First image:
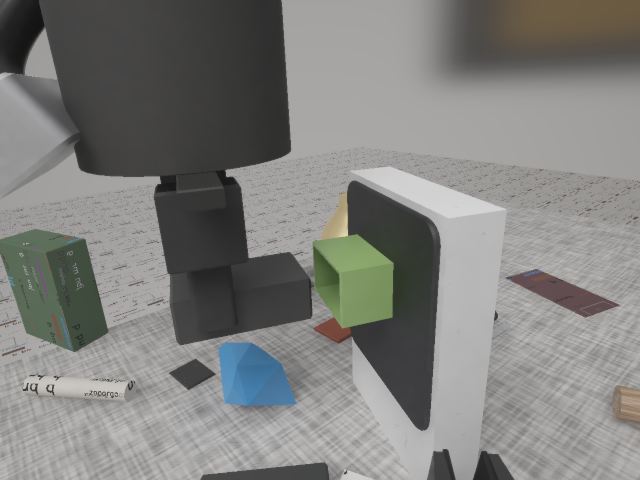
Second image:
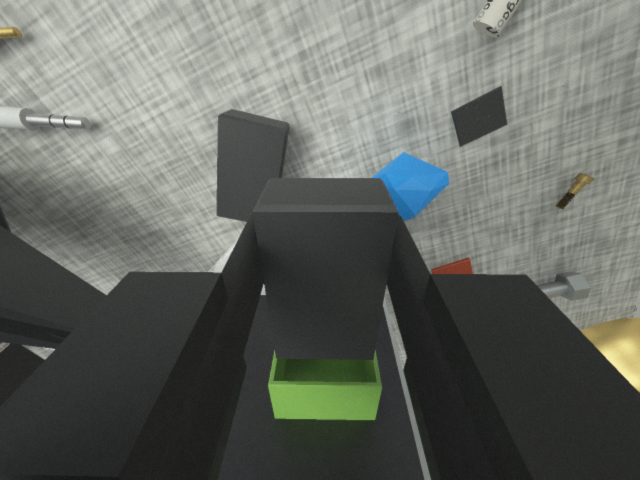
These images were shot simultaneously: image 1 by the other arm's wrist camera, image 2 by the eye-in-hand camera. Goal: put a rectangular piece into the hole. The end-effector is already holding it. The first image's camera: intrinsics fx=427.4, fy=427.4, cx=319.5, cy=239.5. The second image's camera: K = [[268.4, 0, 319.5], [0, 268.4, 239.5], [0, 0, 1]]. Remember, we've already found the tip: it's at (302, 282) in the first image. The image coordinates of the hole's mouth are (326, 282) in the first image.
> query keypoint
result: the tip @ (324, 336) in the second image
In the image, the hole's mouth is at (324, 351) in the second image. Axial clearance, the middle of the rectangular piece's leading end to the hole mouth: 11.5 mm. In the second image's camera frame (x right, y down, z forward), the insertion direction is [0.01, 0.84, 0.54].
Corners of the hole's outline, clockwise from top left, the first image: (313, 245), (339, 274), (340, 323), (315, 288)
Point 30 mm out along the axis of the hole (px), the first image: (262, 293)
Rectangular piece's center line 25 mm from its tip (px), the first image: (247, 292)
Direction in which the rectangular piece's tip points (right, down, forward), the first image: [0.95, -0.14, 0.28]
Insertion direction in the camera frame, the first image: [0.95, -0.15, 0.28]
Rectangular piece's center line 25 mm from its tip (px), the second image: (324, 285)
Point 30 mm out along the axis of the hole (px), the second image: (325, 296)
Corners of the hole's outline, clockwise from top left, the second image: (282, 326), (368, 327), (376, 382), (273, 381)
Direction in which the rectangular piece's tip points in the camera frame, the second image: [0.01, 0.84, 0.54]
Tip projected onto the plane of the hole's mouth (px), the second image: (324, 356)
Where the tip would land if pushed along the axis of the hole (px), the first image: (325, 278)
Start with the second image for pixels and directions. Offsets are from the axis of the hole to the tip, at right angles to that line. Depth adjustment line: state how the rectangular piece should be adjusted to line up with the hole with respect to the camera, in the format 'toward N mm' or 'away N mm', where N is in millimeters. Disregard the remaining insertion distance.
away 2 mm
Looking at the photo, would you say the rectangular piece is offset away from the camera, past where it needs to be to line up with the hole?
No
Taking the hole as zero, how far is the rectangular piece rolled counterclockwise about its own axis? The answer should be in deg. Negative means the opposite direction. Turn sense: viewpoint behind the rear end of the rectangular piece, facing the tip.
0.0
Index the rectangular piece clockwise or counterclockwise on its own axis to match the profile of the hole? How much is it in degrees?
0.0 degrees
